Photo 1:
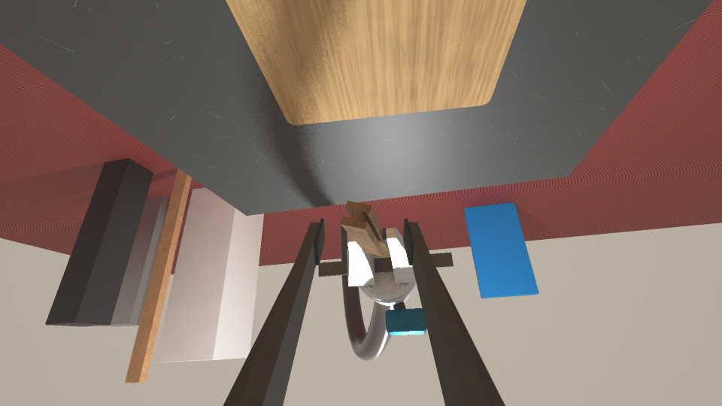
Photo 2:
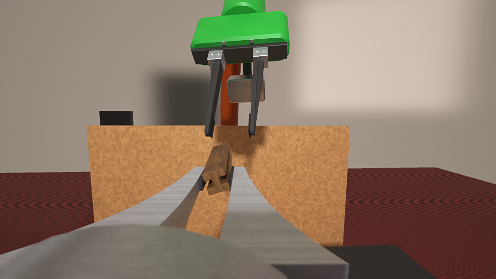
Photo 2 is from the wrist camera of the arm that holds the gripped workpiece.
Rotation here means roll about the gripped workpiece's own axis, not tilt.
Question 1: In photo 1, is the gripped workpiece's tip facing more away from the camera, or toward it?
Toward

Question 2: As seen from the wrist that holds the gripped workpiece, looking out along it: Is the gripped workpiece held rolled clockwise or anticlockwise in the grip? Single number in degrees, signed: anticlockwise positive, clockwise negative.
+17.9

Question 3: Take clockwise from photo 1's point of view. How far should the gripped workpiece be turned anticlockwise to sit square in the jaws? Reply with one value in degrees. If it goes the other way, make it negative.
+17.9

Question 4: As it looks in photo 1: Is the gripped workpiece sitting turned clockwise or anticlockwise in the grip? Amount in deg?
Clockwise, 17.9°
